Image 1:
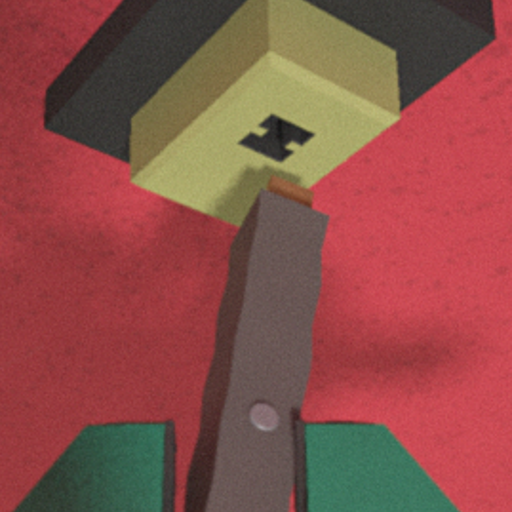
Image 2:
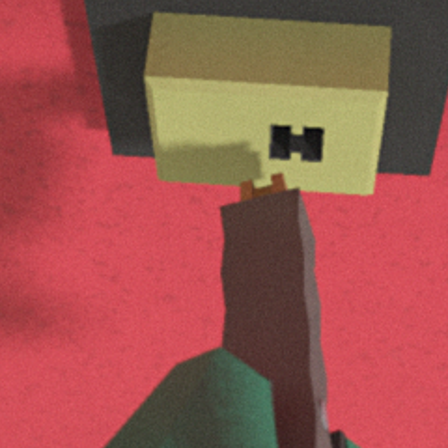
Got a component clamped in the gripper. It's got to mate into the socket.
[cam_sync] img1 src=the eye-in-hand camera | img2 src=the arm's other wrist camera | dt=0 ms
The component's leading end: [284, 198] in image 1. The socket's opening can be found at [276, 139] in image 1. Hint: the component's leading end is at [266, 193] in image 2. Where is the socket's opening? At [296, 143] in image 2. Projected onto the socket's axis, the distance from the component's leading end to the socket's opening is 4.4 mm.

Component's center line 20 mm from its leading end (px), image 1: [262, 335]
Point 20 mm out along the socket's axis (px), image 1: [281, 306]
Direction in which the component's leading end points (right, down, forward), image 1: [0.15, -0.82, 0.55]
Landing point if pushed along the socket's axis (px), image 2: [270, 160]
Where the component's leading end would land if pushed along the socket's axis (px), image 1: [283, 163]
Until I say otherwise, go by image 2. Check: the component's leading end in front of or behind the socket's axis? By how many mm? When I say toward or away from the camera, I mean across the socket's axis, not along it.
3 mm behind
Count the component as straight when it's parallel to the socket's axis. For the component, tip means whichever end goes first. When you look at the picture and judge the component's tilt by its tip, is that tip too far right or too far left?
The tip is too far left.
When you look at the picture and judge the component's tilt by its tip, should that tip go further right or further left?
The tip should go further right.
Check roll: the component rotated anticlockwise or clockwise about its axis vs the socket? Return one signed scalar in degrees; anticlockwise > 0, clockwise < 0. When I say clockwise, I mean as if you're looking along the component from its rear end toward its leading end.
16
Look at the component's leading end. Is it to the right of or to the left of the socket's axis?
Left
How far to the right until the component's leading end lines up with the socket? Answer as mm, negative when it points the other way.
3
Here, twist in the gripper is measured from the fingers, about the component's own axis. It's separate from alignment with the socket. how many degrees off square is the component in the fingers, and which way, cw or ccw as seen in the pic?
22° cw
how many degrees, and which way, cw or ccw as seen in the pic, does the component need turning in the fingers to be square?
22° ccw
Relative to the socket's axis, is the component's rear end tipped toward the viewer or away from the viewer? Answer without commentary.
Toward
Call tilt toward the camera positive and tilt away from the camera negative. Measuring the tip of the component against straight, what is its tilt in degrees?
-15°
